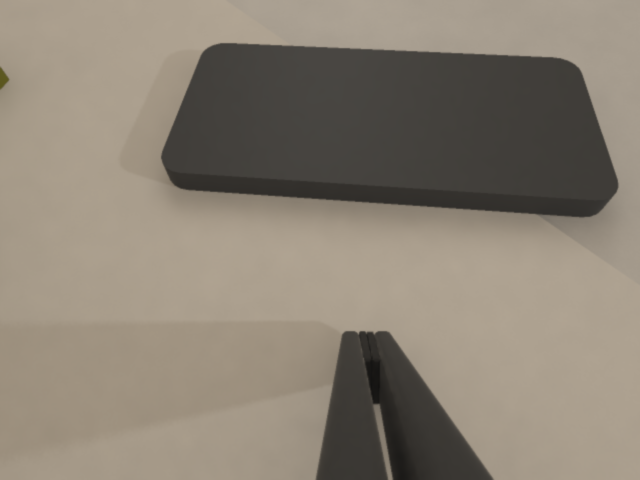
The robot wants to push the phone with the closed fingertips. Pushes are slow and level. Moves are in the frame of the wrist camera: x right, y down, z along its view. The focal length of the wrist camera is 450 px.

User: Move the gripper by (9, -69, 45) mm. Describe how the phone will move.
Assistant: It slides along with almost no turn.
